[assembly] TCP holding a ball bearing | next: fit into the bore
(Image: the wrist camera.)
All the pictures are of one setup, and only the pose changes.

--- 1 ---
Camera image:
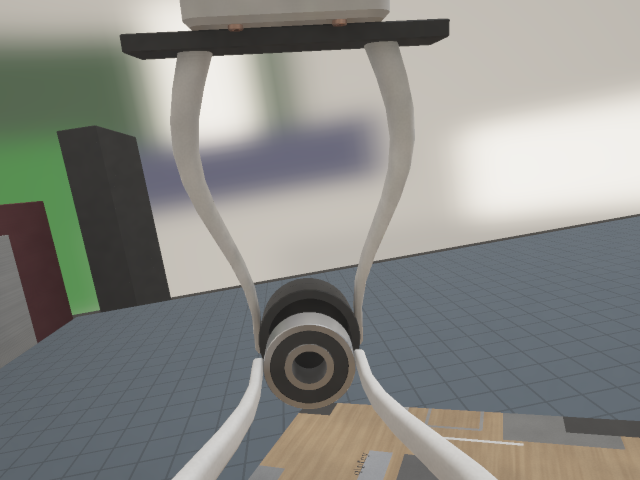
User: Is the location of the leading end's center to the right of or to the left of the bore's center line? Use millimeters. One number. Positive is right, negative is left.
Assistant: -0.8
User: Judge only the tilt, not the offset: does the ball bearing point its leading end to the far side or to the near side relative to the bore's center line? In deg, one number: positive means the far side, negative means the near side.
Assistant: -5.5
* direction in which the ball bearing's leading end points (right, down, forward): [-0.03, -0.20, 0.98]

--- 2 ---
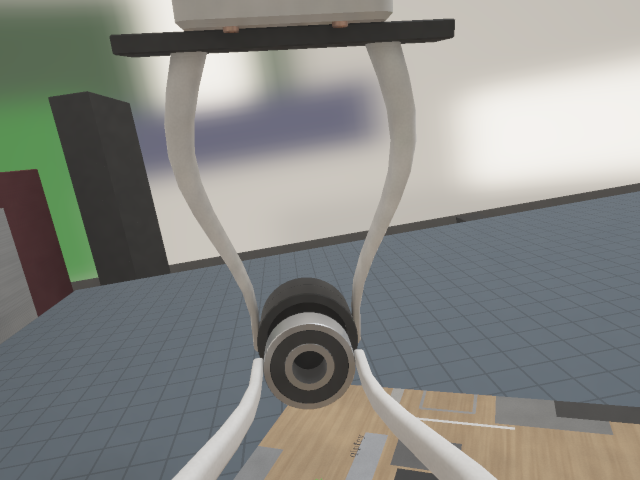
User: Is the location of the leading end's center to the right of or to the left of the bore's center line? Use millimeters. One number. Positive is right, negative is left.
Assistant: -0.3
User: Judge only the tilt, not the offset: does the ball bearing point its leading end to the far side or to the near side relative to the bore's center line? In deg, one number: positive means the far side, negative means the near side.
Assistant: 0.1
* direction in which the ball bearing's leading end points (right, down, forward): [-0.06, -0.18, 0.98]
